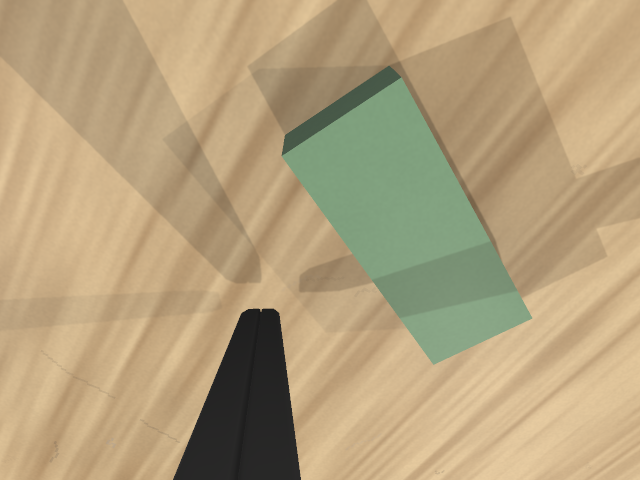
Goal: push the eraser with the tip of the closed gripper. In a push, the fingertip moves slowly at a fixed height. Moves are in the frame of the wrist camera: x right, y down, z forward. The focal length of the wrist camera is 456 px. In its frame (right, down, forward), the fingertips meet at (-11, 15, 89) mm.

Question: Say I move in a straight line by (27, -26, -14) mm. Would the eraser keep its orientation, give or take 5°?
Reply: No.

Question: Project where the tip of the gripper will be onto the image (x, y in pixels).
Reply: (412, 172)
